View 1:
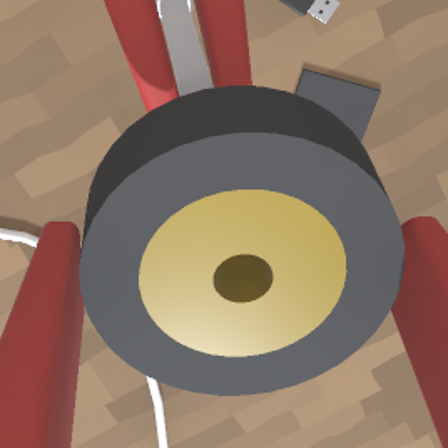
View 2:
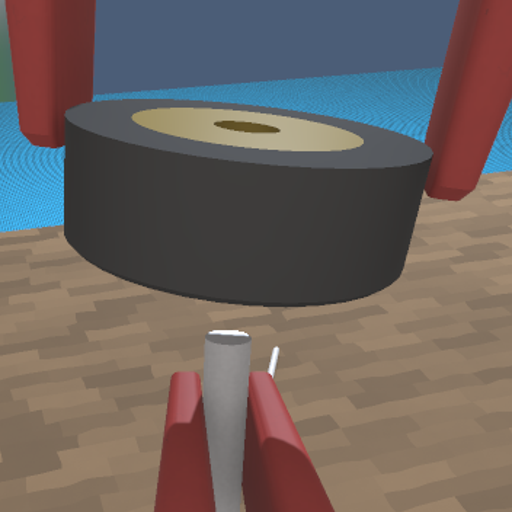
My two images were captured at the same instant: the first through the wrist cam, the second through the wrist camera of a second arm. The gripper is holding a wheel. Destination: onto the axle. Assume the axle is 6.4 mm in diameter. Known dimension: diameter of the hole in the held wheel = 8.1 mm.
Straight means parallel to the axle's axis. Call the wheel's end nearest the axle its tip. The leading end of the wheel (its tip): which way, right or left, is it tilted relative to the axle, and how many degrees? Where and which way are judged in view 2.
Left, 4°

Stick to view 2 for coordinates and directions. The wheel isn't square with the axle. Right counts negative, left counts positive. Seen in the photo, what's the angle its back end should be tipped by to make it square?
4°

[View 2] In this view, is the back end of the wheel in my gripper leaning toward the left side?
No

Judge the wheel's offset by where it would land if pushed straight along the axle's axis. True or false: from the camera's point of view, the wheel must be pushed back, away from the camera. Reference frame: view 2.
True

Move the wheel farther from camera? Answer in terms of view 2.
Yes

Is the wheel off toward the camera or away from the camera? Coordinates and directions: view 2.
toward the camera

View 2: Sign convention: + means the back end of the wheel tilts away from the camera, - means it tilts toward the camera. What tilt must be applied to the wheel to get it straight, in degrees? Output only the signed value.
+6

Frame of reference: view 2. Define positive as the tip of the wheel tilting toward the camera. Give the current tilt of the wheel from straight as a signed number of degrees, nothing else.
-6

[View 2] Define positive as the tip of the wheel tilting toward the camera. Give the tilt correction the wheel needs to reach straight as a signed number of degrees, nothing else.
6
